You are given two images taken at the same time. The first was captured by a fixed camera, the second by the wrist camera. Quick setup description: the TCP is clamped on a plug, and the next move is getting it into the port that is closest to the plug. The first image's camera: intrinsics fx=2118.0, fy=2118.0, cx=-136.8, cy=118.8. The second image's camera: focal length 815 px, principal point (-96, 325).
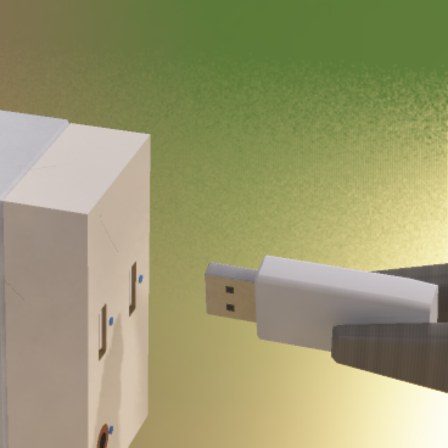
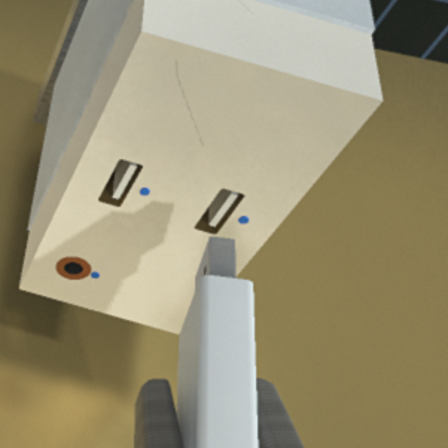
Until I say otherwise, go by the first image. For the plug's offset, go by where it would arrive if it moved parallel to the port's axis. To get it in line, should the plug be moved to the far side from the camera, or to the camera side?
To the far side from the camera, 6.1 mm.
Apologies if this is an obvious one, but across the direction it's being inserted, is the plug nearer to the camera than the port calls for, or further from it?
nearer
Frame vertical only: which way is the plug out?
Toward the top
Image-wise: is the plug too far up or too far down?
Too far up
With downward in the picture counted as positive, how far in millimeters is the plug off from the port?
-3.2 mm
